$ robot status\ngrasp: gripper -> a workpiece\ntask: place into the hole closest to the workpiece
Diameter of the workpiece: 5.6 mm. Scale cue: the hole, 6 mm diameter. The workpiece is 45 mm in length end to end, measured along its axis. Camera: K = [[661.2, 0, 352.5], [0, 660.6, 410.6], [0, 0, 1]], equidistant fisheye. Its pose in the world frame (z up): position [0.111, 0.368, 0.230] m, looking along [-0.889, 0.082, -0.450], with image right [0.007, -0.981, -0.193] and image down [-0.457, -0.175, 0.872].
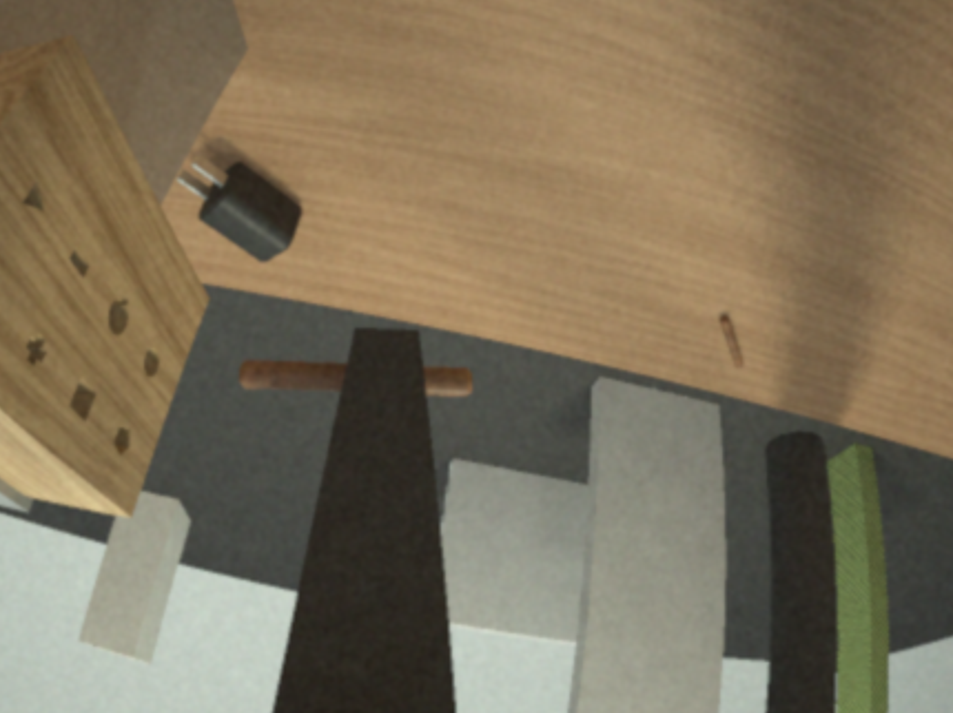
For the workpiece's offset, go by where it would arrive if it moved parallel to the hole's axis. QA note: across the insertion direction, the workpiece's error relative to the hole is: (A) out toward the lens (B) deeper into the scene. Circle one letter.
B
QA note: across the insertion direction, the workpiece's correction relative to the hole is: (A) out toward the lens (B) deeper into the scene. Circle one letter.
A
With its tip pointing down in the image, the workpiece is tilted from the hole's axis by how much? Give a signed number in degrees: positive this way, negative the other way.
3
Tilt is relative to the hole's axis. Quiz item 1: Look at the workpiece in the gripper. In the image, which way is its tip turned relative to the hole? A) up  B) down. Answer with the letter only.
B
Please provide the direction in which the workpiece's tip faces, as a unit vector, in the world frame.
[-0.04, 0.99, 0.13]
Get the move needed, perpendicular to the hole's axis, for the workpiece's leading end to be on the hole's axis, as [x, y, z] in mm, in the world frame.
[1.6, 0.3, 0.0]
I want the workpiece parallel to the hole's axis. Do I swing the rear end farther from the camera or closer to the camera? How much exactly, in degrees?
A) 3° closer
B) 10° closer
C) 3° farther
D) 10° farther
B
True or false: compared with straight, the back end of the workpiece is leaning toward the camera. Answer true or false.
false
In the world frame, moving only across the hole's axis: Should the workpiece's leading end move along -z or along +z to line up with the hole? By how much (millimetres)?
0.0 mm
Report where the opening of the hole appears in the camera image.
(151, 362)
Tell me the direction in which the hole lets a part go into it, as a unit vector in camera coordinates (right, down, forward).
[-0.97, -0.09, 0.23]
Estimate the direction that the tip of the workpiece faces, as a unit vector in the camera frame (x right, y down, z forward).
[-1.00, -0.04, 0.06]
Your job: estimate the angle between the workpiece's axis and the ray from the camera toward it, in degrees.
77°
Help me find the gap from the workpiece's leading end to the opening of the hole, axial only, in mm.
19.8 mm
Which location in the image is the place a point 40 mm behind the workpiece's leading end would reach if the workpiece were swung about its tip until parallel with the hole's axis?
(445, 391)
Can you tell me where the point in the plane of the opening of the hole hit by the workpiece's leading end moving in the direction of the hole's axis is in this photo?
(154, 366)
